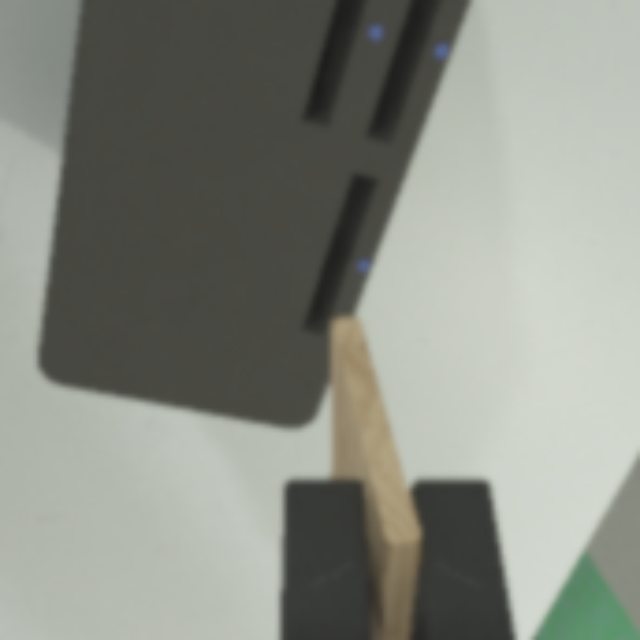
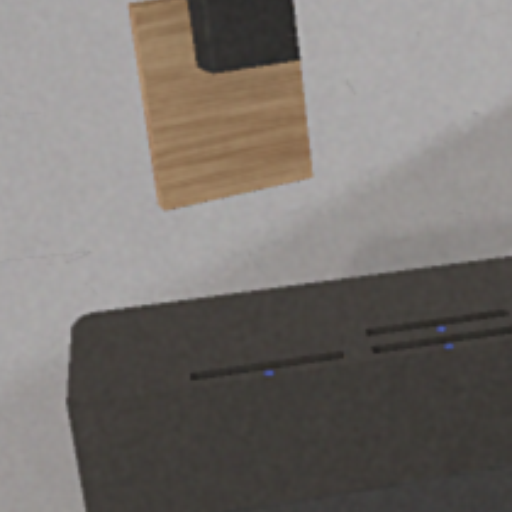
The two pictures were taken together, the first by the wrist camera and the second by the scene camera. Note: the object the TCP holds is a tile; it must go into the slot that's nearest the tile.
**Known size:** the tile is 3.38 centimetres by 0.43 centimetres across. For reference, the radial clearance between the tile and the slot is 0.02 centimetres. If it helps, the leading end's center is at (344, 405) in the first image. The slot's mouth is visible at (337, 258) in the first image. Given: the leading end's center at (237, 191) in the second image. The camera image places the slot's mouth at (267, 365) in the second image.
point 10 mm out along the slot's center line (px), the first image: (341, 288)
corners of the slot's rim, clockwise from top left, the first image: (353, 172), (378, 178), (324, 335), (301, 330)
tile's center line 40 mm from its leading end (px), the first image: (388, 593)
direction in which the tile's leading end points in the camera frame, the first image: [-0.14, -0.73, 0.67]
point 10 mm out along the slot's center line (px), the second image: (262, 325)
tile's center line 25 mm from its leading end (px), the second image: (223, 85)
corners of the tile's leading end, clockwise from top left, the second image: (157, 205), (306, 172), (313, 178), (164, 211)
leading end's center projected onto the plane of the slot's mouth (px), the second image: (260, 364)
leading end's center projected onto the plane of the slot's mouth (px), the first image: (329, 264)
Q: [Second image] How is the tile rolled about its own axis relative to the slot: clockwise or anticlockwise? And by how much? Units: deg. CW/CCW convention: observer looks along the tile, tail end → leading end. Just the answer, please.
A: anticlockwise, 16.3 degrees
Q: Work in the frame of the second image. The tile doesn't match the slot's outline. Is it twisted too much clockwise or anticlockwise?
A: anticlockwise
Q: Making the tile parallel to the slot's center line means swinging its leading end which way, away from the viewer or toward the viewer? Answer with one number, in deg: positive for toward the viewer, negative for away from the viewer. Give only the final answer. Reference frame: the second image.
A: 5.1
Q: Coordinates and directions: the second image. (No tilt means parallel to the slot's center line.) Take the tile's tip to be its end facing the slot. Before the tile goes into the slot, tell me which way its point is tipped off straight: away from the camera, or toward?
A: Away
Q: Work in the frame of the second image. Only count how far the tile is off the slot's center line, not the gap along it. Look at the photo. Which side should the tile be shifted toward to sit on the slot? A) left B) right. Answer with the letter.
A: B
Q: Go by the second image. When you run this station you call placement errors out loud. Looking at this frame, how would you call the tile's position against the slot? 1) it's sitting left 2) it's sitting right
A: 1
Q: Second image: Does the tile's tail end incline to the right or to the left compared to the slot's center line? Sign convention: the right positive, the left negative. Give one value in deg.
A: 0.4
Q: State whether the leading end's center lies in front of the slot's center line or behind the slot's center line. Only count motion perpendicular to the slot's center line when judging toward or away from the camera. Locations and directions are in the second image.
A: behind
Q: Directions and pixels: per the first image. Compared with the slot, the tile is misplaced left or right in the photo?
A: Left
